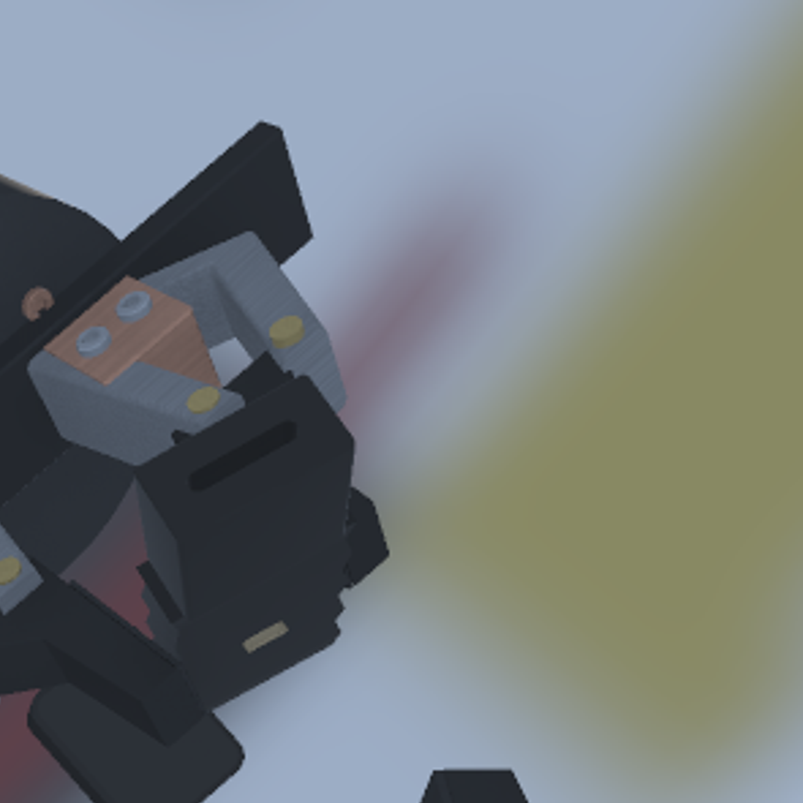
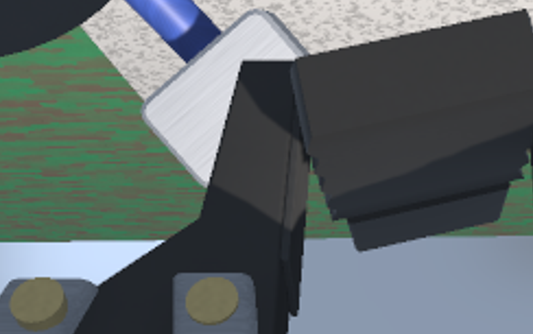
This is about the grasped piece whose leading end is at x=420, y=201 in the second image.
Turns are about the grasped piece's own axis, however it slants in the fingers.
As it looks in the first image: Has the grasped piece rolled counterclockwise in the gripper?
No
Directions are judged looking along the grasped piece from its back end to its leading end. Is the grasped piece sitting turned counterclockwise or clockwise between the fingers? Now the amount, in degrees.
Counterclockwise, 13°
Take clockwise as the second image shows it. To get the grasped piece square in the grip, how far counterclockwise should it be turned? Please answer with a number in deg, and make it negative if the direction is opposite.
-13
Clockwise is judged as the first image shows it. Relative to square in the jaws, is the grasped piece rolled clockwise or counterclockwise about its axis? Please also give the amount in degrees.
Clockwise, 13°
